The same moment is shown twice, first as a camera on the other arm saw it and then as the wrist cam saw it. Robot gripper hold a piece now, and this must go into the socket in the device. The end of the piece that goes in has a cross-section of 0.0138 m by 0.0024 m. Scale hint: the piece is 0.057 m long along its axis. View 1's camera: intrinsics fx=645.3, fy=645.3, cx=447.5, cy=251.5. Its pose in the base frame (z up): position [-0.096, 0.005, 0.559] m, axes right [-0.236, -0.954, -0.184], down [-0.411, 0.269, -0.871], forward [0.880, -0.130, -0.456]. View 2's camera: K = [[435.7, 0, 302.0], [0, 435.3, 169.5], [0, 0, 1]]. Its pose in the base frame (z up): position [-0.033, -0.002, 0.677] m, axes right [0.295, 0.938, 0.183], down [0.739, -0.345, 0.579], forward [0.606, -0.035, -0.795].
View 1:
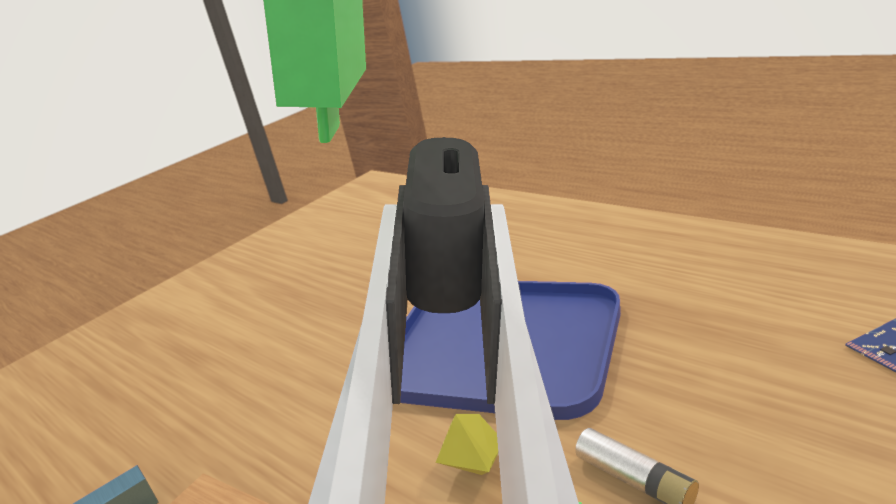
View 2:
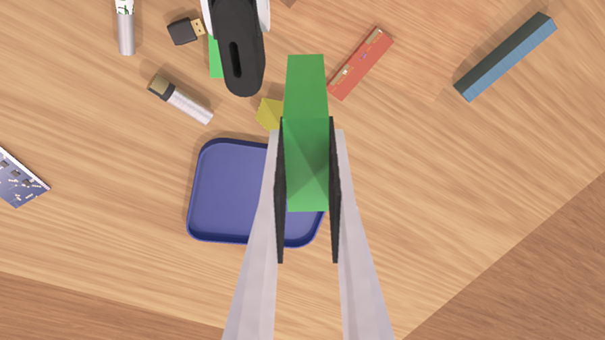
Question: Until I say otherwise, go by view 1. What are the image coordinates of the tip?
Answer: (329, 133)
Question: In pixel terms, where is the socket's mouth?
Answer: (451, 160)
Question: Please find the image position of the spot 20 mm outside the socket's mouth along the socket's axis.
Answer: (451, 63)
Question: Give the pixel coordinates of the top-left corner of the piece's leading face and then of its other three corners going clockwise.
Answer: (330, 124), (340, 124), (329, 142), (318, 142)
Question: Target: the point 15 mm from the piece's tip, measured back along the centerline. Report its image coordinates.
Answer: (324, 64)
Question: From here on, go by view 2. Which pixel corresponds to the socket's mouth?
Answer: (235, 60)
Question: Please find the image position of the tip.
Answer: (306, 84)
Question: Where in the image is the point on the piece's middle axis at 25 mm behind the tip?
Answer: (306, 115)
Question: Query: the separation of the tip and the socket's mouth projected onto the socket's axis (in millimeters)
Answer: 2.2
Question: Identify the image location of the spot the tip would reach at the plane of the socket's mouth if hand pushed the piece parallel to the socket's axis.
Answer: (306, 82)
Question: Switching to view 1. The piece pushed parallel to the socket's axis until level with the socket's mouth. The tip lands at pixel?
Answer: (330, 143)
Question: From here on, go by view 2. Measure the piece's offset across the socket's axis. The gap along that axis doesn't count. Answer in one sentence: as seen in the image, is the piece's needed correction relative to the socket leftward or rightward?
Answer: Its needed correction is leftward.
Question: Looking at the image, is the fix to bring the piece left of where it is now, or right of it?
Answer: The fix is to bring it left.
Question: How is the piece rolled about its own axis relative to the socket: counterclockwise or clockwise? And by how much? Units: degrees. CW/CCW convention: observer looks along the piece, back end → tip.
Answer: 2° clockwise
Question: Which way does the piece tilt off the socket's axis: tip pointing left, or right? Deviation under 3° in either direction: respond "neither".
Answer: neither
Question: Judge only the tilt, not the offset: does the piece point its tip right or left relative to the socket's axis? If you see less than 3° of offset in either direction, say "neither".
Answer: neither
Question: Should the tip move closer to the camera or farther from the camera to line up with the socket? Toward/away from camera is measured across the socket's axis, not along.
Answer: closer
